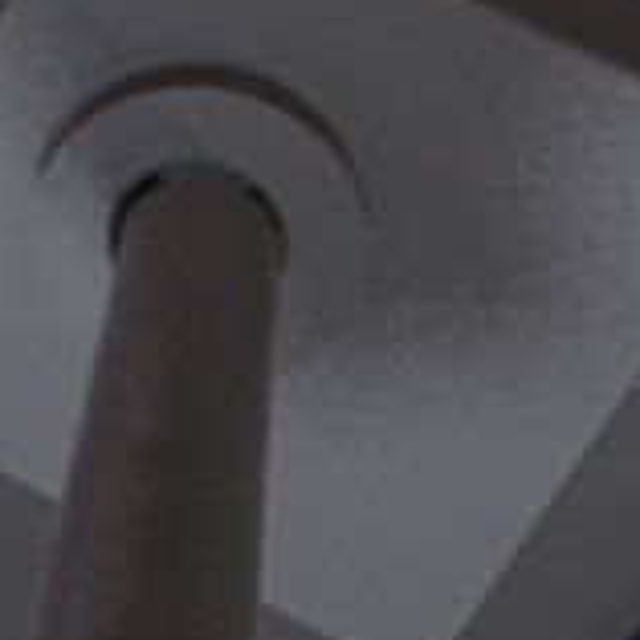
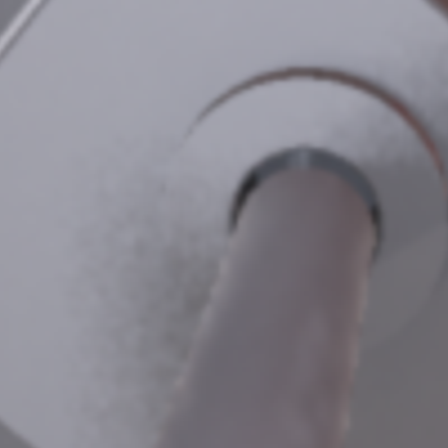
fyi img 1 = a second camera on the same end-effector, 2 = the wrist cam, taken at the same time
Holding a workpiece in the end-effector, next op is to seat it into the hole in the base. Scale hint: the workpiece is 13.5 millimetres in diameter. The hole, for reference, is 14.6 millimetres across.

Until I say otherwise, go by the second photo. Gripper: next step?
It's lined up and straight, so push it straight in.
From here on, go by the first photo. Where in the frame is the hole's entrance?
[195, 243]
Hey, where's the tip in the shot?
[199, 252]
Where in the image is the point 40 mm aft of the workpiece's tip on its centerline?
[161, 518]
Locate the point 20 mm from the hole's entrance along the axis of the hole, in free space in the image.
[179, 357]
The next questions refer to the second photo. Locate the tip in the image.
[306, 234]
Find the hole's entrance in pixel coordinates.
[306, 224]
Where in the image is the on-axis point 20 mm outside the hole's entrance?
[291, 279]
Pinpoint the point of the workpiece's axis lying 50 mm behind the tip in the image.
[264, 397]
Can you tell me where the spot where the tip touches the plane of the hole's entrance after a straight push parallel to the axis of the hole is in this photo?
[307, 228]
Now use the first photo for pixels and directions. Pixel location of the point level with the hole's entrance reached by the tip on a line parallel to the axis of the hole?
[201, 240]
